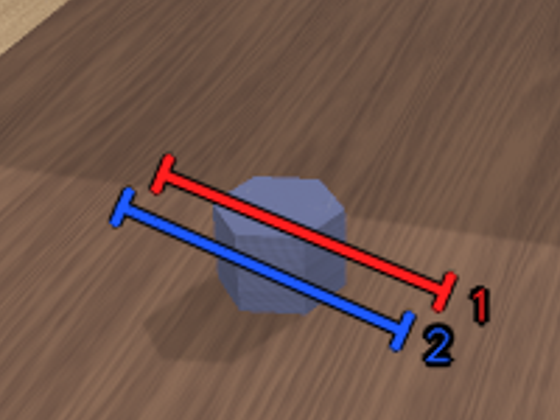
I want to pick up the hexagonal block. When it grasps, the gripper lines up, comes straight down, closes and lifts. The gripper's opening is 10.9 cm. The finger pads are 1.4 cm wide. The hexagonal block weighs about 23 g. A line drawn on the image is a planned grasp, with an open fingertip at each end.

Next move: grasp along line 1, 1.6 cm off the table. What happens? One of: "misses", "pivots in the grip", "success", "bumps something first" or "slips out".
success
